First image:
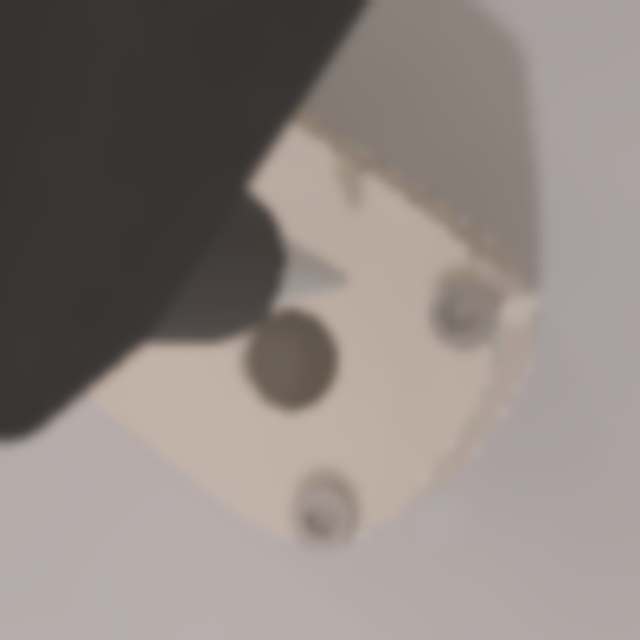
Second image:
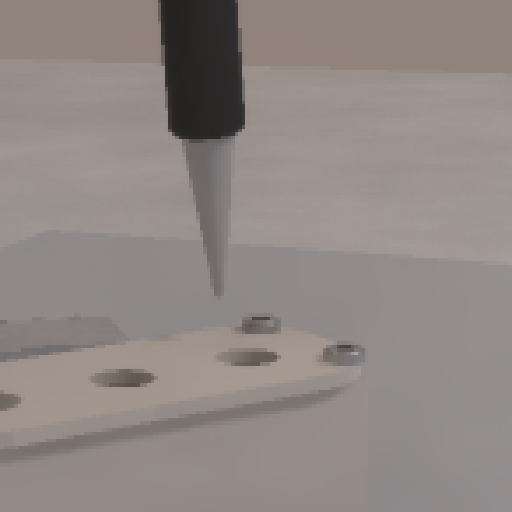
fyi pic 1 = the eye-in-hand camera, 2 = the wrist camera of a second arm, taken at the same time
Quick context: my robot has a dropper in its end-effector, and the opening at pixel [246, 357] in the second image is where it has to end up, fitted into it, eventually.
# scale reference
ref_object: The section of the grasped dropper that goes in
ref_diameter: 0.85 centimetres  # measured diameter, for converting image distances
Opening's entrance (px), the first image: (289, 359)
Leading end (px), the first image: (339, 279)
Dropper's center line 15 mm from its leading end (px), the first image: (275, 270)
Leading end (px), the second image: (220, 295)
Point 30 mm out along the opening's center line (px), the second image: (246, 168)
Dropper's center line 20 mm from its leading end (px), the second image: (211, 174)
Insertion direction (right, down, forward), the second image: [0.01, 0.97, 0.24]
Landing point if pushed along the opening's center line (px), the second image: (220, 342)
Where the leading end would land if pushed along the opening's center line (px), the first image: (361, 281)

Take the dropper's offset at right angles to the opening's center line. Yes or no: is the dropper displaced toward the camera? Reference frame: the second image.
No

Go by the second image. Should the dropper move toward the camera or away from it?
toward

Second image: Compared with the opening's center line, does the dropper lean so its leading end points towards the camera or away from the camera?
Away

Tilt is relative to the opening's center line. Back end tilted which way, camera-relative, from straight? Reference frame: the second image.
Toward the camera.

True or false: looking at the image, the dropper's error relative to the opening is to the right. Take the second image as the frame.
False

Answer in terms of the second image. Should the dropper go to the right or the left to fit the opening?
It should go to the right.

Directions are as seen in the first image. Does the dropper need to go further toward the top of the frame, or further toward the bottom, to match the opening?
Further toward the bottom

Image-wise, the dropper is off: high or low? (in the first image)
High
